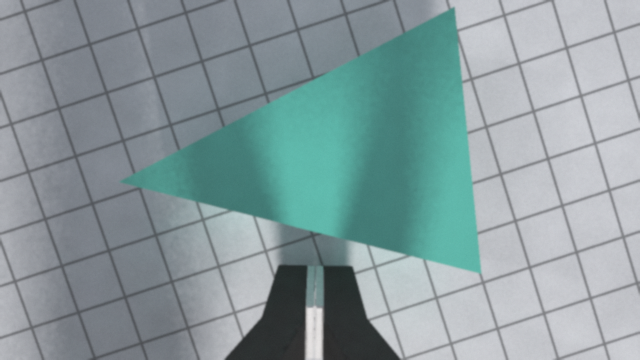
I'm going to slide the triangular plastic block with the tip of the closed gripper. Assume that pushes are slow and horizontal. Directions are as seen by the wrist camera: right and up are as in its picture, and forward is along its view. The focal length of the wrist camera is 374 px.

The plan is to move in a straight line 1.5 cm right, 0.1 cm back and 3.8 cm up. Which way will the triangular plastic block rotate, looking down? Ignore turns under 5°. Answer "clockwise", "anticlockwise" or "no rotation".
anticlockwise

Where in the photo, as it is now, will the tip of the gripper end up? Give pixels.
(364, 171)

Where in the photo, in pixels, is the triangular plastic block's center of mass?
(347, 156)

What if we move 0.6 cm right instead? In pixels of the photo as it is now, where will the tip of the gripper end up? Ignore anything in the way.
(334, 290)

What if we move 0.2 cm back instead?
(315, 292)

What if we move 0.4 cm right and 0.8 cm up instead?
(327, 266)

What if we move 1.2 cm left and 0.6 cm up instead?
(276, 271)
